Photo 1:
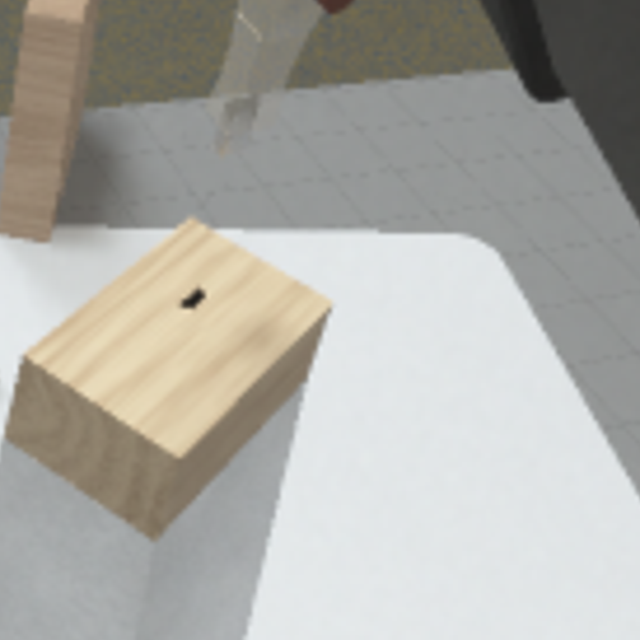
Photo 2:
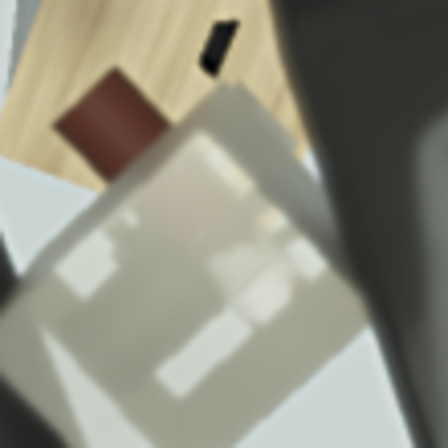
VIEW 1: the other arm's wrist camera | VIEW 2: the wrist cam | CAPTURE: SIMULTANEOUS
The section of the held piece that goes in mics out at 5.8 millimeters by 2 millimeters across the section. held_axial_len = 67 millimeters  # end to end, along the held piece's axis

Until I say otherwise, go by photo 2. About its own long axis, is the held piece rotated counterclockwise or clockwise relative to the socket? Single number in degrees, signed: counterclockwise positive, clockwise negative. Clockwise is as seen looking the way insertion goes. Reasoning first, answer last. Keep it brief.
Across its tip, its midline runs from (222, 129) to (240, 148)
Matched to the socket, that would run from (219, 133) to (243, 143)
So it's rolled about 25° clockwise
Answer: -25
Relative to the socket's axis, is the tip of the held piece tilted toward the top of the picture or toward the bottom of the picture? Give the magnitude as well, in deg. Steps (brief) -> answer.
Tip at (231, 138)
50 mm back along its center line: (194, 261)
If it were straight, that would be at (231, 397)
The difference has a component of 131.8 px toward the top of the picture
At about 17.08 px/mm, that's 131.8 / 17.08 = 7.7 mm
Its tail end leans asin(7.7 / 50) = 9° that way, so its tip points toward the bottom of the picture
Answer: Down, 9 degrees
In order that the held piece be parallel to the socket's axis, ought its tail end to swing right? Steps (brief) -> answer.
Tip at (231, 138)
50 mm back along its center line: (194, 261)
If it were straight, that would be at (231, 397)
The difference has a component of 36.7 px left
At about 18.42 px/mm, that's 36.7 / 18.42 = 2.0 mm
Its tail end leans asin(2.0 / 50) = 2° that way, so its tip points right
Answer: Yes
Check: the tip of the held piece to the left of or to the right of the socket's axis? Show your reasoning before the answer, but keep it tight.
Tip at (231, 138), socket at (217, 46)
Gap along the axis ≈ 28.9 mm
Pushed straight in, it lands at (231, 49)
Its miss has a component of 14.2 px right
Scale that way ≈ 10.85 px/mm
Offset = 14.2 / 10.85 = 1.3 mm
Answer: Right
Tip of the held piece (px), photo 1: (229, 148)
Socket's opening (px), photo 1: (194, 299)
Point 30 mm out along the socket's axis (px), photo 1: (238, 146)
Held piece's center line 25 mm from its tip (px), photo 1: (272, 24)
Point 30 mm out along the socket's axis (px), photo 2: (214, 139)
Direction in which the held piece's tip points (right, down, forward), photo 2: [0.05, -0.20, 0.98]
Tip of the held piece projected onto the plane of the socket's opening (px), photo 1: (186, 296)
